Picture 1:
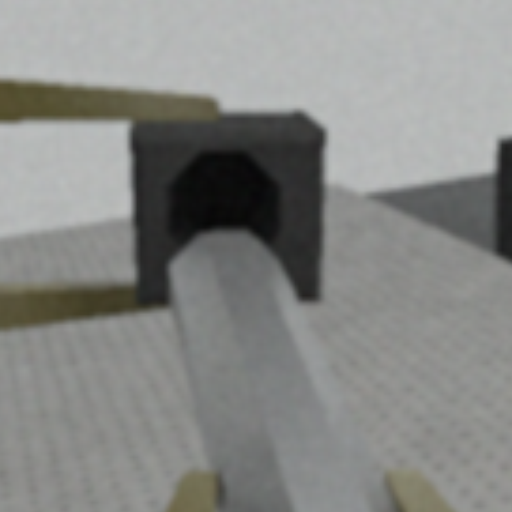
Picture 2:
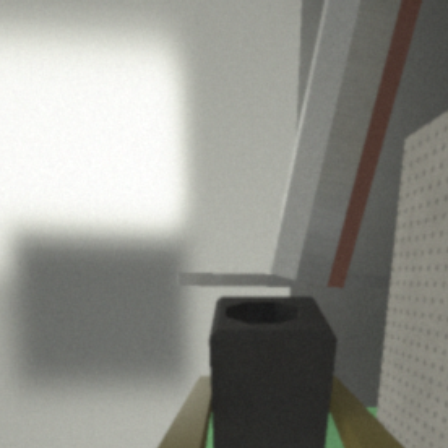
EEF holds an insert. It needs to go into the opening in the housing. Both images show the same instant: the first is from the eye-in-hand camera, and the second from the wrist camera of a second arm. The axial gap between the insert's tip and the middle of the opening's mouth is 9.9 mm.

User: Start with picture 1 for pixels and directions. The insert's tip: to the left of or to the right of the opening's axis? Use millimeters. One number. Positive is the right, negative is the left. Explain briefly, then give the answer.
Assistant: Tip at (223, 283), opening at (223, 210)
Gap along the axis ≈ 9.9 mm
Pushed straight in, it lands at (222, 272)
Its miss has a component of 2.2 px to the left
Scale that way ≈ 4.96 px/mm
Offset = 2.2 / 4.96 = 0.4 mm
Answer: -0.4
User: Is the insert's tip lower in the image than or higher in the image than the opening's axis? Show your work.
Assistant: Tip at (223, 283), opening at (223, 210)
Gap along the axis ≈ 9.9 mm
Pushed straight in, it lands at (222, 272)
Its miss has a component of 61.2 px toward the bottom of the picture
Scale that way ≈ 5.02 px/mm
Offset = 61.2 / 5.02 = 12.2 mm
Answer: Lower
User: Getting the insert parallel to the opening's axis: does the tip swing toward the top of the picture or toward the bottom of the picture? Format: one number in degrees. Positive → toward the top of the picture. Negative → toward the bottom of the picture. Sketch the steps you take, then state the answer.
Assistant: Tip at (223, 283)
50 mm back along its center line: (272, 421)
If it were straight, that would be at (234, 365)
The difference has a component of 59.7 px toward the bottom of the picture
At about 6.22 px/mm, that's 59.7 / 6.22 = 9.6 mm
Its back end leans asin(9.6 / 50) = 11° that way, so its tip points toward the top of the picture
Answer: -11
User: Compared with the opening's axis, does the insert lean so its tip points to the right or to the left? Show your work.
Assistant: Tip at (223, 283)
50 mm back along its center line: (272, 421)
If it were straight, that would be at (234, 365)
The difference has a component of 38.3 px to the right
At about 6.58 px/mm, that's 38.3 / 6.58 = 5.8 mm
Its back end leans asin(5.8 / 50) = 7° that way, so its tip points to the left
Answer: Left
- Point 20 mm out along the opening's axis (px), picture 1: (227, 230)
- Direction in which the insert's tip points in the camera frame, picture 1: [-0.17, -0.59, 0.79]
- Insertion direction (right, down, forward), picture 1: [-0.06, -0.43, 0.90]
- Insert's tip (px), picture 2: (304, 279)
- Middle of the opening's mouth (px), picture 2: (262, 311)
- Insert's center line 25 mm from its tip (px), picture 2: (327, 186)
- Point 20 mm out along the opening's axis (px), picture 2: (263, 242)
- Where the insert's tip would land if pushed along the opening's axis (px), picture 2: (302, 312)
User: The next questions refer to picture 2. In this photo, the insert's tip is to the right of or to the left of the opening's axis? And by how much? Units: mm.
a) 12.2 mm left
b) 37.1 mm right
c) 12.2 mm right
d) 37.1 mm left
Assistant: c
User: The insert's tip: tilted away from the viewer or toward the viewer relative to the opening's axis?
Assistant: Toward
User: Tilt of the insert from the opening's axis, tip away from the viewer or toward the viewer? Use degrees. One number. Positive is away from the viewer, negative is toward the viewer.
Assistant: -8
